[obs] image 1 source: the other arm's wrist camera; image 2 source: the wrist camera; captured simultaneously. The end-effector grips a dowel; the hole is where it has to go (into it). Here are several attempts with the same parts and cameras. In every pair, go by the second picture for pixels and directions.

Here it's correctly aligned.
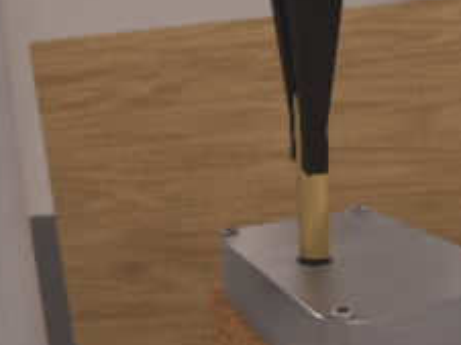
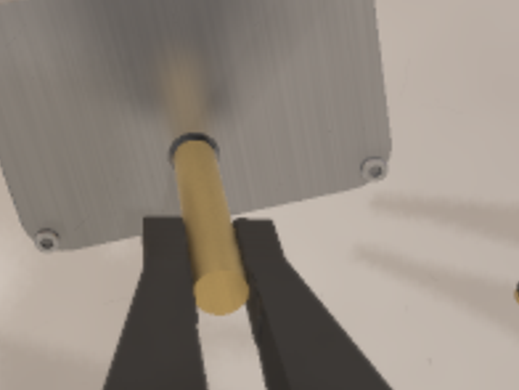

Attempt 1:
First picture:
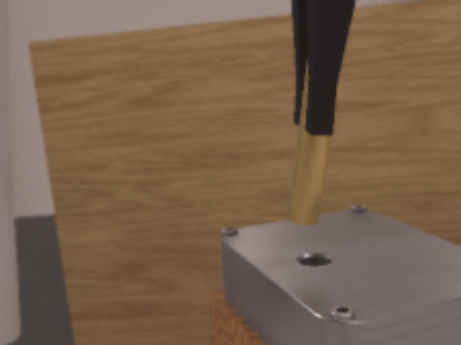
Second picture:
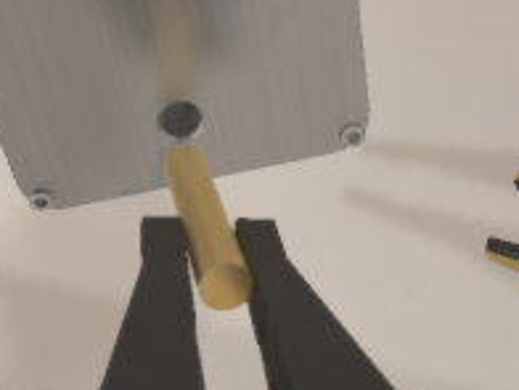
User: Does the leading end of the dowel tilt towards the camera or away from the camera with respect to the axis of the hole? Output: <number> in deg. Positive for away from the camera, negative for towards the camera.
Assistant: 8
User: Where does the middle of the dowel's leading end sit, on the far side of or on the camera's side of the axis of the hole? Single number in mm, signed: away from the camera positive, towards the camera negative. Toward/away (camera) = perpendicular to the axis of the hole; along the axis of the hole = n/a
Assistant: 3.6
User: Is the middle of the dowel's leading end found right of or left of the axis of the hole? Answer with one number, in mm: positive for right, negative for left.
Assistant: -0.5
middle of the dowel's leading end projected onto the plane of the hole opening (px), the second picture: [180, 133]
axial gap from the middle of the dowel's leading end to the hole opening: 14.3 mm

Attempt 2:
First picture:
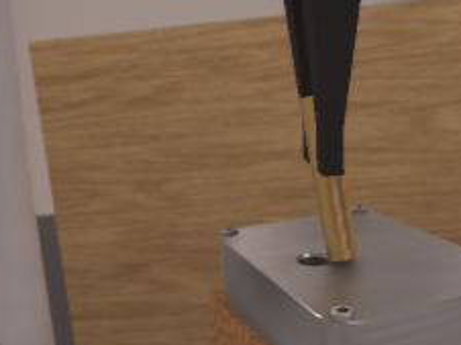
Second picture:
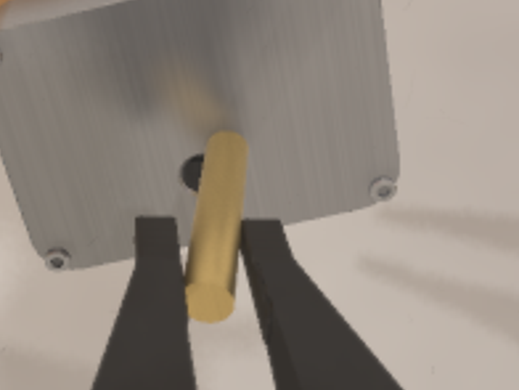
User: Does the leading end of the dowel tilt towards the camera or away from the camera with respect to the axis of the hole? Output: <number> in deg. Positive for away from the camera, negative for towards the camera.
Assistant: -3
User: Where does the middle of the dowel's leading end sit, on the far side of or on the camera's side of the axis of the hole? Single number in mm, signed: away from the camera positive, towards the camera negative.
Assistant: -6.8
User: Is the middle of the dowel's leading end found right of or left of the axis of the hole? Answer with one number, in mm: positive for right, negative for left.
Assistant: 7.3
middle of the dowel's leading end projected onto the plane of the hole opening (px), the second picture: [226, 145]
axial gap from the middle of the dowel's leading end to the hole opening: 1.6 mm

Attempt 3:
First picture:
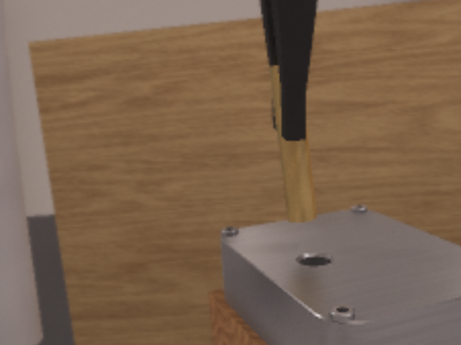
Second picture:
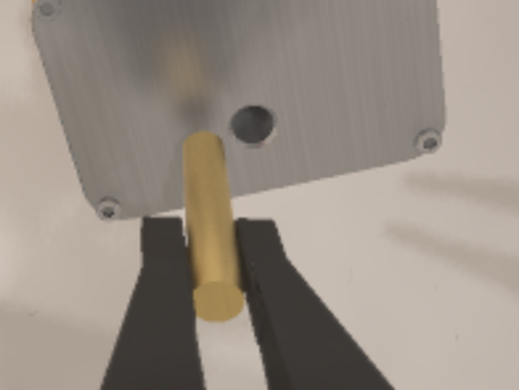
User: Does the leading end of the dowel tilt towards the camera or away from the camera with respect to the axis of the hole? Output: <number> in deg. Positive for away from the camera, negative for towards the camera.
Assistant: -3
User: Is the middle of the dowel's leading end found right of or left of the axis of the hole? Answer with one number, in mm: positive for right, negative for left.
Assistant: -13.6
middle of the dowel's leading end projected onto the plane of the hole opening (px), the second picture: [199, 129]
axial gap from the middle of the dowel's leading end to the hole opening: 10.5 mm

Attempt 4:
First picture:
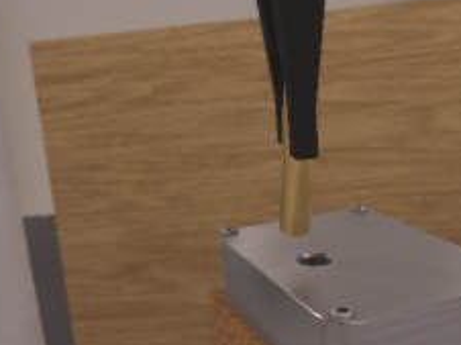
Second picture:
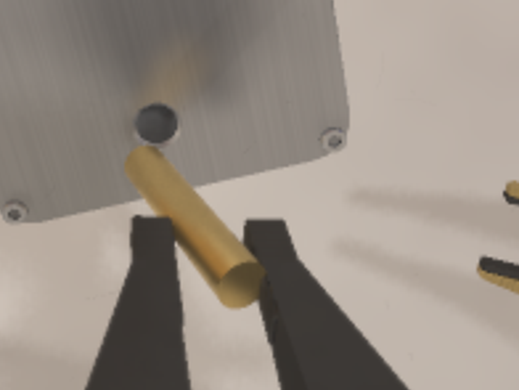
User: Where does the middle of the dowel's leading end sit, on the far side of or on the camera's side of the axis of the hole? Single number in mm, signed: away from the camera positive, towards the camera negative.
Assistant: 5.3
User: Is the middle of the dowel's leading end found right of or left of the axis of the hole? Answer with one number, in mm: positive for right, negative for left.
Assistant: -4.2
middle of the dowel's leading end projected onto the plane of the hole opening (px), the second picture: [142, 145]
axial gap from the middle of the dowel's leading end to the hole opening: 10.6 mm
